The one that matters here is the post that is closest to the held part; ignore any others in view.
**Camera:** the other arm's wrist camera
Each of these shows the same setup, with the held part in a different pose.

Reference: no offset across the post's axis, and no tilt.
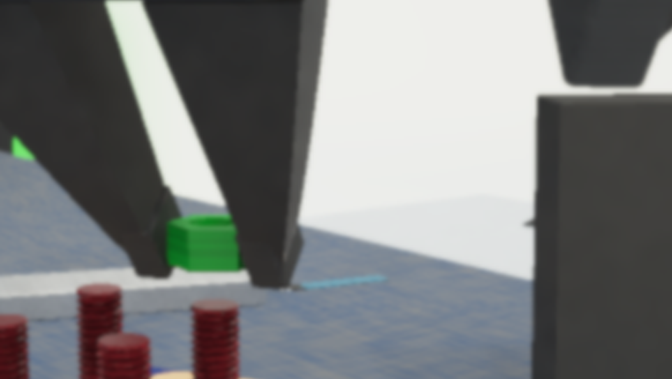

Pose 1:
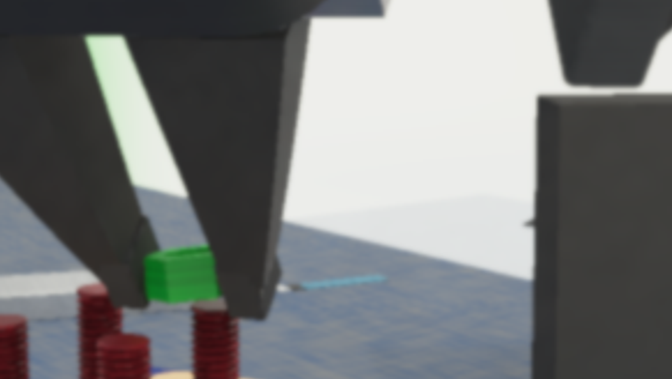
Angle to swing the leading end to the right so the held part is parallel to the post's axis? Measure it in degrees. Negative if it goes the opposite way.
-6
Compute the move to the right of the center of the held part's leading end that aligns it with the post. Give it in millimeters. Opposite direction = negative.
+3.9
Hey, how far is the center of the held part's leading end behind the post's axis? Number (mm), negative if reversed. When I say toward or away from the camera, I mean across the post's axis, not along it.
-2.3
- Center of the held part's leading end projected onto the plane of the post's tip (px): (194, 307)
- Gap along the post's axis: 2.5 mm

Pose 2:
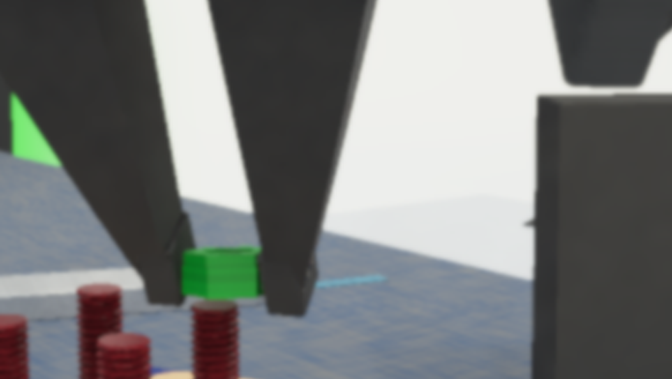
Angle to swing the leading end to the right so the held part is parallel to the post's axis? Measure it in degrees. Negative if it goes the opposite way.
-1
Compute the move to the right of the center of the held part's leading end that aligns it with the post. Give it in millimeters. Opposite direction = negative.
-3.0
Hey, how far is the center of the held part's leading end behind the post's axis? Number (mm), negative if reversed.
-0.9
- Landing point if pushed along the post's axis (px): (230, 305)
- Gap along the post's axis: 2.3 mm

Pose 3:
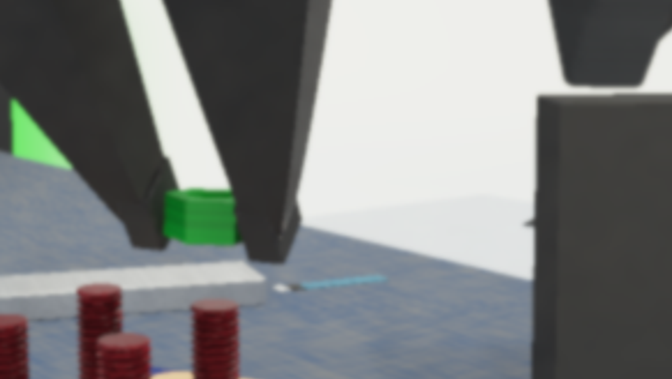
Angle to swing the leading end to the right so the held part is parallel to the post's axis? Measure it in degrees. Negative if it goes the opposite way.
+2
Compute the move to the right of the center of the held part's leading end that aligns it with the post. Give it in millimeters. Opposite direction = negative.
+0.6
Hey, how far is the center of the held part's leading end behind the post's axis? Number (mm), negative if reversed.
-2.2
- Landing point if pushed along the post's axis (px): (211, 307)
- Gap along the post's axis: 13.8 mm

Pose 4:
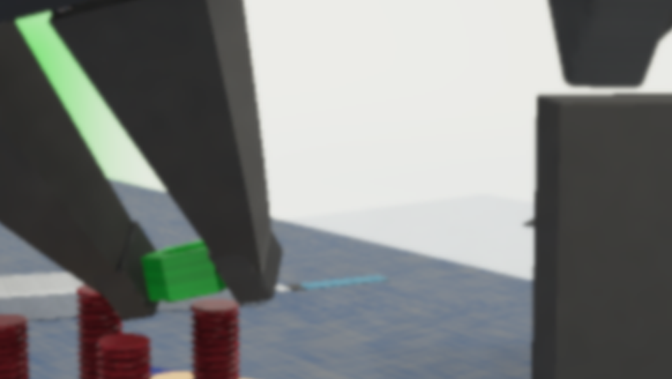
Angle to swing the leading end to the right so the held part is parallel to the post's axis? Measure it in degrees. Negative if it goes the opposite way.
-12
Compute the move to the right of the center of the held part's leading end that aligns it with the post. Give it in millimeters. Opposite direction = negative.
+3.4
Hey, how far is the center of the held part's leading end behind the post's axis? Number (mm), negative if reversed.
-8.9
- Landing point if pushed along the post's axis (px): (197, 315)
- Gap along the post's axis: 4.7 mm
